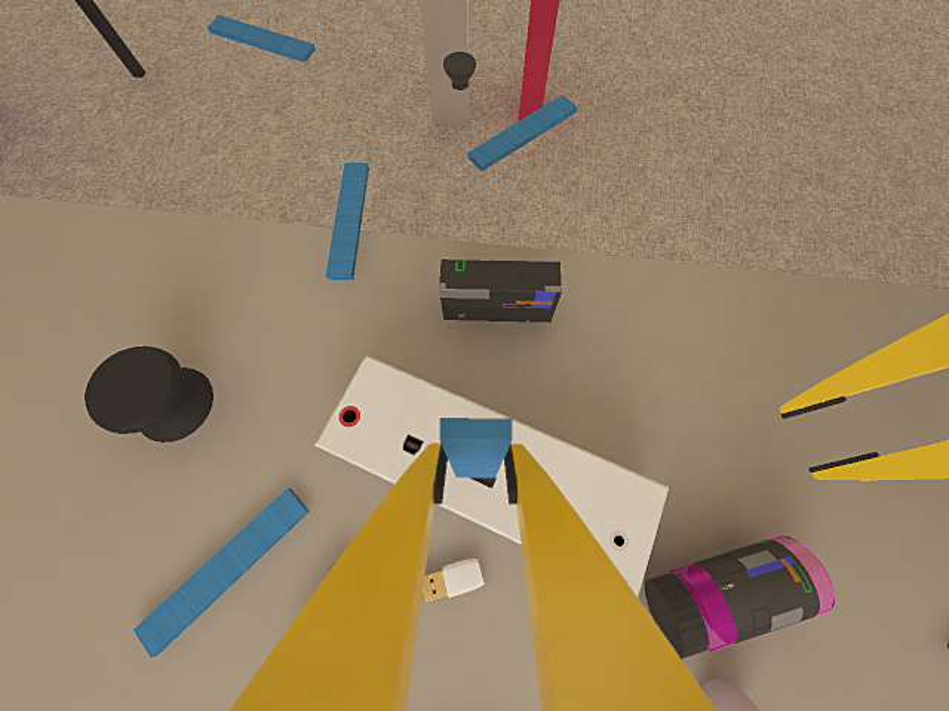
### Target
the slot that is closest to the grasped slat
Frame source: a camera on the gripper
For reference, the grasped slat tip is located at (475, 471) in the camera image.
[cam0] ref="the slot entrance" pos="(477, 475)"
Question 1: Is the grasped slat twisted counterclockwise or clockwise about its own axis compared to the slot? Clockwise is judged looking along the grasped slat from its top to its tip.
Counterclockwise
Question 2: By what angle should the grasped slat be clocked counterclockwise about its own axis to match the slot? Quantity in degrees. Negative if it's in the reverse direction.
-24
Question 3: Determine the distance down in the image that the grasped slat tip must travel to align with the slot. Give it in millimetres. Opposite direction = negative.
0
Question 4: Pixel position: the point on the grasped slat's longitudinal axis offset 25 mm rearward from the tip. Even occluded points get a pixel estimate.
(475, 465)
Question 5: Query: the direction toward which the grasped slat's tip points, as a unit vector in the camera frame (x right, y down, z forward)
[0.00, 0.35, 0.94]
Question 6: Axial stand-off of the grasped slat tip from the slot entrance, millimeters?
Hard to tell when looking along the axis: probably 2 to 25 mm. A look from the side would help.
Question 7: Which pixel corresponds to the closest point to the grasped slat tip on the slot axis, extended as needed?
(477, 470)
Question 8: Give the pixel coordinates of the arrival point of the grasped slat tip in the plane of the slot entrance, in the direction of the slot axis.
(475, 476)
